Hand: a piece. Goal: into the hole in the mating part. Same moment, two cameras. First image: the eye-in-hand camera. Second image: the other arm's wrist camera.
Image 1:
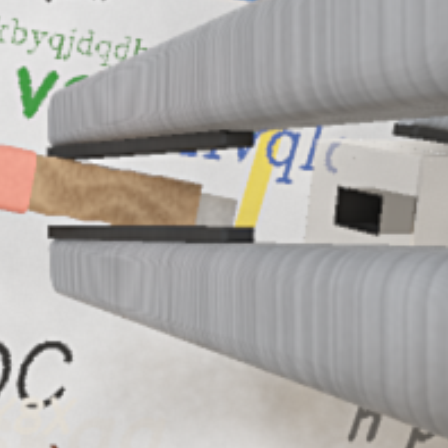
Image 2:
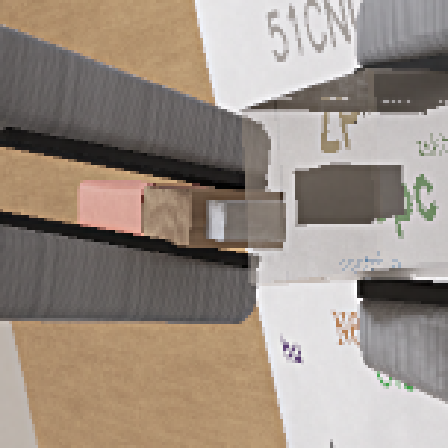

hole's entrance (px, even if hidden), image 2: (333, 196)

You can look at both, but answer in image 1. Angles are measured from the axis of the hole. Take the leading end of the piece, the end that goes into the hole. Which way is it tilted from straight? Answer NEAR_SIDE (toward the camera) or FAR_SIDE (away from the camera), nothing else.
NEAR_SIDE
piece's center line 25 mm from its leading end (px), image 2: (189, 213)
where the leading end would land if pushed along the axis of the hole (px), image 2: (353, 202)
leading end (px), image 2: (255, 221)
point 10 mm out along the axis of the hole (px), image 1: (300, 211)
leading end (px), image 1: (220, 213)
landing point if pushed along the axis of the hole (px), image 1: (345, 212)
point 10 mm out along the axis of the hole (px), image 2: (285, 206)

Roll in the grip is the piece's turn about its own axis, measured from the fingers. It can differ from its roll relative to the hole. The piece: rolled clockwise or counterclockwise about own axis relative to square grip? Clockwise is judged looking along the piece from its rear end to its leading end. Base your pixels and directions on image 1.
clockwise
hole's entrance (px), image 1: (357, 210)

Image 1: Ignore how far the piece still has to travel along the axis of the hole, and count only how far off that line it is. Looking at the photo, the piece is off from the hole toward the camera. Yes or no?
No

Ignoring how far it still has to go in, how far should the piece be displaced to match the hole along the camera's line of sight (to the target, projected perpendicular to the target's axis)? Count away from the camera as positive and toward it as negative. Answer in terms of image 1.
-2 mm
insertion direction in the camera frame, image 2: [0.46, -0.09, -0.88]
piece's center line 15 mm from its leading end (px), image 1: (113, 195)
